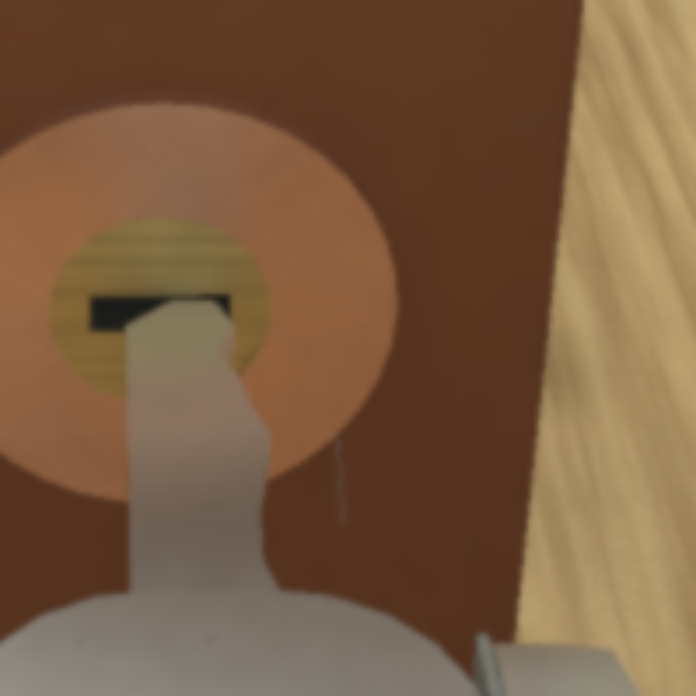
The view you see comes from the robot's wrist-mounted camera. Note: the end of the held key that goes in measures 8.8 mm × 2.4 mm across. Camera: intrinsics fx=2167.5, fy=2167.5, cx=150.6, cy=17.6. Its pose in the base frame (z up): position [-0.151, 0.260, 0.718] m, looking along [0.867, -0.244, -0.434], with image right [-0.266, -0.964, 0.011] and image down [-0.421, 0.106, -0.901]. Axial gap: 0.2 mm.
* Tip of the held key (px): [192, 315]
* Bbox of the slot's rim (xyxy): [89, 294, 231, 331]
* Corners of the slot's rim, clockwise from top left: [89, 294], [231, 294], [230, 331], [90, 331]
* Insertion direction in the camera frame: [-0.02, -0.43, 0.90]
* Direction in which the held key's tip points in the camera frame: [-0.02, -0.43, 0.90]
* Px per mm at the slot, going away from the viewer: 12.7
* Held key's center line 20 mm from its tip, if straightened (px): [205, 508]
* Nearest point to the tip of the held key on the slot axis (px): [160, 314]
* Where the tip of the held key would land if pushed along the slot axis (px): [192, 314]

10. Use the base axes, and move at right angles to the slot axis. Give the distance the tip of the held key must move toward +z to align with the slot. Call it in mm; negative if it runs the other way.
0

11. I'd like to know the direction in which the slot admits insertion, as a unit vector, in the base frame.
[0.97, -0.25, 0.00]

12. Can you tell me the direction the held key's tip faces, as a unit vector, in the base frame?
[0.97, -0.25, 0.00]

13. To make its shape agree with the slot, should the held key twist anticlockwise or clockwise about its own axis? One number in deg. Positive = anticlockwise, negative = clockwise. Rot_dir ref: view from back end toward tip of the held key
0

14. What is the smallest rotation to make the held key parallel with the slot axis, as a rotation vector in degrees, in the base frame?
[0, 0, 0]
